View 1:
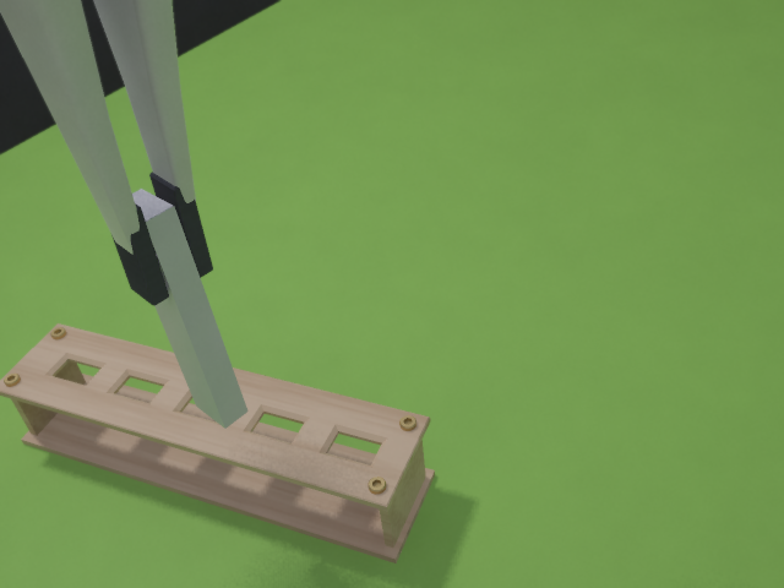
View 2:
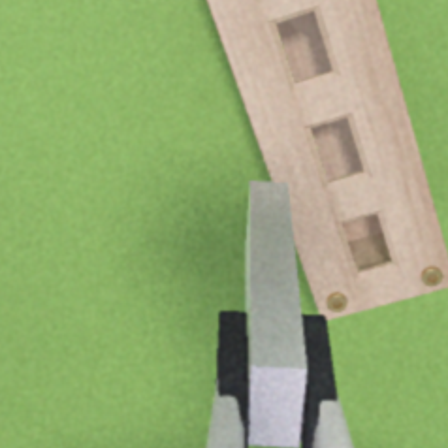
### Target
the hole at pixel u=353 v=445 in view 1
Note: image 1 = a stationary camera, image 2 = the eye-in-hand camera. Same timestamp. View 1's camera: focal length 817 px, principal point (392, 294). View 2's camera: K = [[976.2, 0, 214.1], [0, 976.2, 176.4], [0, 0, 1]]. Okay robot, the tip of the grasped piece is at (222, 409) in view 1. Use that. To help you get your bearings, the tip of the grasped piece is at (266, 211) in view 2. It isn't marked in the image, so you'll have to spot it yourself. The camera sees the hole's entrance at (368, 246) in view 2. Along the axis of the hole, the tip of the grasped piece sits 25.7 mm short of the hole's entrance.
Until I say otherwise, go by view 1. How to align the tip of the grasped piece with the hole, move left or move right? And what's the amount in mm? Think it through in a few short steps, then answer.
Tip at (222, 409), hole at (353, 445)
Gap along the axis ≈ 25.7 mm
Pushed straight in, it lands at (240, 463)
Its miss has a component of 114.3 px left
Scale that way ≈ 3.19 px/mm
Offset = 114.3 / 3.19 = 35.8 mm
=> right, 35.8 mm

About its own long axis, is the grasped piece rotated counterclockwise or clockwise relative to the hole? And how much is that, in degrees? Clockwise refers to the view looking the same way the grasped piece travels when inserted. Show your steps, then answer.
Across its tip, its midline runs from (210, 417) to (233, 400)
Matched to the hole, that would run from (214, 419) to (229, 399)
So it's rolled about 22° clockwise
=> clockwise, 22°

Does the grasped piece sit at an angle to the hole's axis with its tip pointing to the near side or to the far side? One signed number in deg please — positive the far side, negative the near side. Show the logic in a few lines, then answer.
Tip at (222, 409)
50 mm back along its center line: (170, 276)
If it were straight, that would be at (179, 279)
The difference has a component of 5.4 px to the far side
At about 2.3 px/mm, that's 5.4 / 2.3 = 2.3 mm
Its rear end leans asin(2.3 / 50) = 3° that way, so its tip points to the near side
=> -3
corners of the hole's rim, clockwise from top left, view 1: (337, 428), (381, 440), (370, 462), (325, 450)
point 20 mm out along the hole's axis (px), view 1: (345, 403)
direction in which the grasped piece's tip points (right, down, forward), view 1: [0.14, 0.78, 0.62]
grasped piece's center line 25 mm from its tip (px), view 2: (269, 264)
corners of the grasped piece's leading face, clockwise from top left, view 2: (249, 180), (288, 182), (283, 242), (246, 240)
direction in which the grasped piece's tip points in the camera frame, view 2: [0.03, -0.39, 0.92]
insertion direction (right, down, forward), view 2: [0.02, -0.45, 0.89]
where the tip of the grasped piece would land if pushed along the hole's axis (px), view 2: (264, 162)

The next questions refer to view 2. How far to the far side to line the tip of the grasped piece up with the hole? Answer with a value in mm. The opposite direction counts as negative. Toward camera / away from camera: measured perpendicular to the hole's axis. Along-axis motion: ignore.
28.4

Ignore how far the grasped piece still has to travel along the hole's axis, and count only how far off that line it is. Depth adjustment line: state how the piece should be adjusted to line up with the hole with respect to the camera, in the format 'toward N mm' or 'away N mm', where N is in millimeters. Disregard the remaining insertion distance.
away 28.4 mm

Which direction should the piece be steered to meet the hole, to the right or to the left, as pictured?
It should be steered to the right.

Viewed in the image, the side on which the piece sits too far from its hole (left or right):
Left
